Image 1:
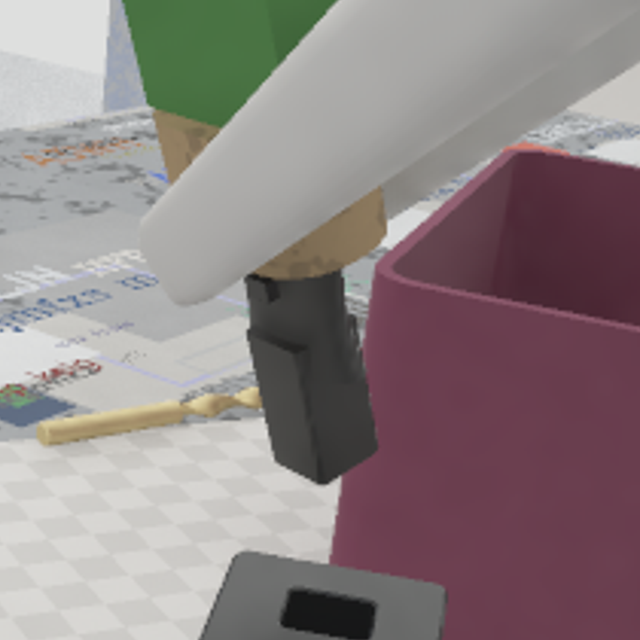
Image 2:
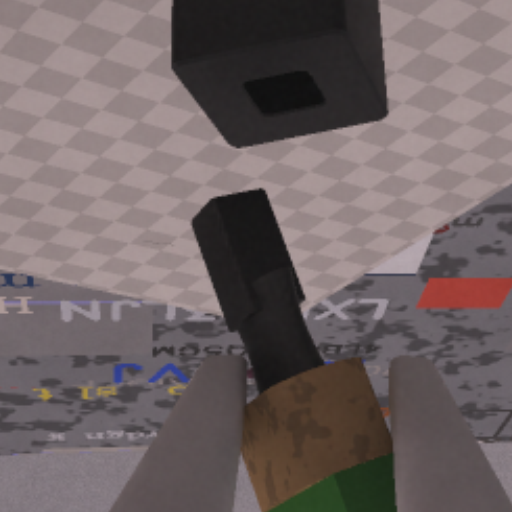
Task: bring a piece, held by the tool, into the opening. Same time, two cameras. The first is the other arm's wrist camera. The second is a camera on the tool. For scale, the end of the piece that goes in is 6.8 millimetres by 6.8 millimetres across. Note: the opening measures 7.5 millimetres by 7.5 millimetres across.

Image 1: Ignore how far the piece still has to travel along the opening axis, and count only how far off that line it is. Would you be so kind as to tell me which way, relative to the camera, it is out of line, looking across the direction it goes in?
Away from the camera
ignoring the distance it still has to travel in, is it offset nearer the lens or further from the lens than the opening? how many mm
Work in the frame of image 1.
further from the lens, 8.0 mm
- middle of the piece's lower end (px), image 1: [326, 456]
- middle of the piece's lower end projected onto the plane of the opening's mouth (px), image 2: [225, 119]
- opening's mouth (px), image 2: [284, 94]
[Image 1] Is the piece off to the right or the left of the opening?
It's off to the left.
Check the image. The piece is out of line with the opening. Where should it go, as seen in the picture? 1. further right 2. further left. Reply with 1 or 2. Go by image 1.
1
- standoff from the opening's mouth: 10.9 mm
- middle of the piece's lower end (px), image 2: [227, 204]
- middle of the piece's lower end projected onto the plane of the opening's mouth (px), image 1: [309, 568]
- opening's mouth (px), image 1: [328, 613]
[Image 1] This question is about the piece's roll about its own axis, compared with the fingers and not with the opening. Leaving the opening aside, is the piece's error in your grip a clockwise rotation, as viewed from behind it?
Yes
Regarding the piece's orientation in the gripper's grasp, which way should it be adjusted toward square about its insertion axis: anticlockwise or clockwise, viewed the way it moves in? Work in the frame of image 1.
Anticlockwise
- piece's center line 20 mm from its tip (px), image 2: [289, 375]
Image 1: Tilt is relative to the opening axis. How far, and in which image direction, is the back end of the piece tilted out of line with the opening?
16° to the left
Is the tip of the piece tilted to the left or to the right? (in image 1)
The tip is tilted to the right.
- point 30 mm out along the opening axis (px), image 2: [294, 347]
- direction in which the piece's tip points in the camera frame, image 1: [0.22, 0.76, 0.61]
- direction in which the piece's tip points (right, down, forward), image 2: [-0.37, -0.89, 0.27]
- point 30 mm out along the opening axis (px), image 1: [383, 270]
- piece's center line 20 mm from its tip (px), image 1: [285, 249]
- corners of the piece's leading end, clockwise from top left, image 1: [271, 462], [329, 425], [382, 450], [323, 489]
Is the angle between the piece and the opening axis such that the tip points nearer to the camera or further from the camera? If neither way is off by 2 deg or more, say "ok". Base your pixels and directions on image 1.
further
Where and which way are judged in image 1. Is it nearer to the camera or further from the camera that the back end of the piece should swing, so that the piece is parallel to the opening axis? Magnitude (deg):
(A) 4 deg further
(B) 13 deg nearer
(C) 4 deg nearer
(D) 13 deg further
D
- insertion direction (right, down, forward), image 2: [-0.09, -0.86, 0.50]
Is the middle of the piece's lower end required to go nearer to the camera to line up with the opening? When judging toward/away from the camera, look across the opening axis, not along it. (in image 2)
yes
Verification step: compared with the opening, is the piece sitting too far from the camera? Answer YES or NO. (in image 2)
YES
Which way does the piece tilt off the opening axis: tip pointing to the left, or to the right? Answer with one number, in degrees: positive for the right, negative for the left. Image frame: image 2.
-18
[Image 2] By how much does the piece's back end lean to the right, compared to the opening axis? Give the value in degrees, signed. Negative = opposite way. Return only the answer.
18
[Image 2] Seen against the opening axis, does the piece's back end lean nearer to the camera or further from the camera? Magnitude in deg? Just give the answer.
11 deg further
